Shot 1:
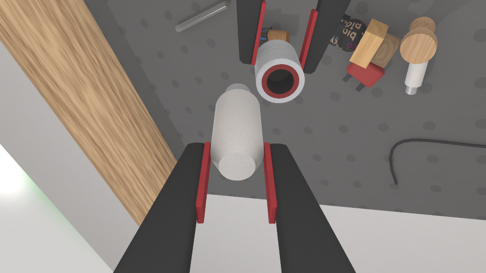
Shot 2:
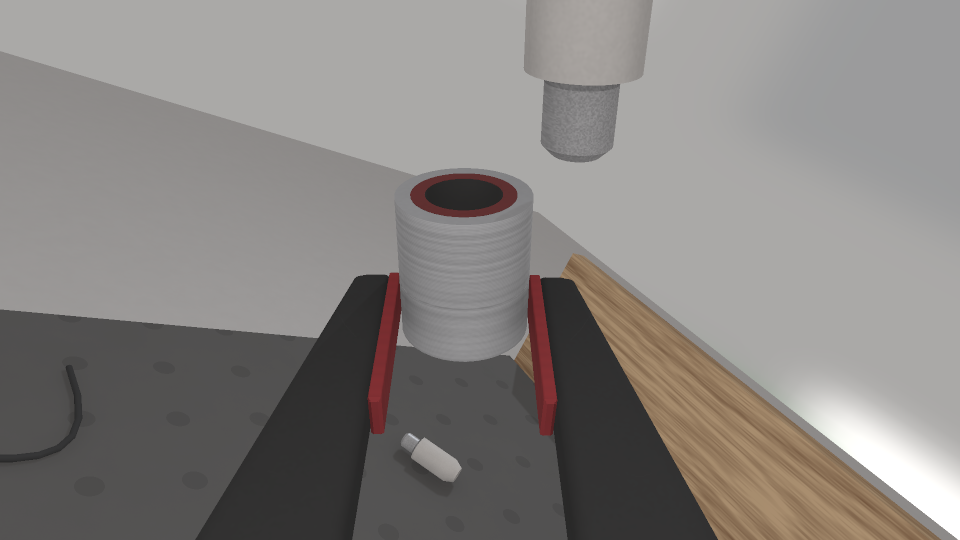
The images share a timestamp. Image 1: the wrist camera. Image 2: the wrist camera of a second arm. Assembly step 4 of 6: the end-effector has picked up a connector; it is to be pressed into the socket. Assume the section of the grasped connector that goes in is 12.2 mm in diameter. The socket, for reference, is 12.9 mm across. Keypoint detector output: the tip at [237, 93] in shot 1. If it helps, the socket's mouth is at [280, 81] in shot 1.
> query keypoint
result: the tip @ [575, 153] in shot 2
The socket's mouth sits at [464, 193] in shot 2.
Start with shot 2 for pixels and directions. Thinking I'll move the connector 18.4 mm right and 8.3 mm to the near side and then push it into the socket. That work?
Not yet. That move goes the wrong way. Shift the connector 18.4 mm left and 8.3 mm to the near side. Then push it straight in.

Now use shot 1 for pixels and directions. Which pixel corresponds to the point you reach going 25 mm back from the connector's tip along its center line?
[237, 122]

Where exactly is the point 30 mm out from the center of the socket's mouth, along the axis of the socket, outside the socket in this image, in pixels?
[287, 115]

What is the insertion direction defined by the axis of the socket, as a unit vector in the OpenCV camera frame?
[-0.01, -0.57, 0.82]

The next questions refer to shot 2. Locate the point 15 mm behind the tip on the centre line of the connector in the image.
[583, 63]

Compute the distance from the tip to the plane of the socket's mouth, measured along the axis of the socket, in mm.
4.6 mm

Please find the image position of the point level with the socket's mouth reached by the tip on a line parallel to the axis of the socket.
[573, 178]

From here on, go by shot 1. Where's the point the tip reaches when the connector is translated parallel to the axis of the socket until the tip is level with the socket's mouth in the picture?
[238, 88]

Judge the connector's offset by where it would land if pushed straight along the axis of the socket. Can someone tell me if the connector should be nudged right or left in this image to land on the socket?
It should be nudged right.

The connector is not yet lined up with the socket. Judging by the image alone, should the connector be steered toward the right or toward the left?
Toward the right
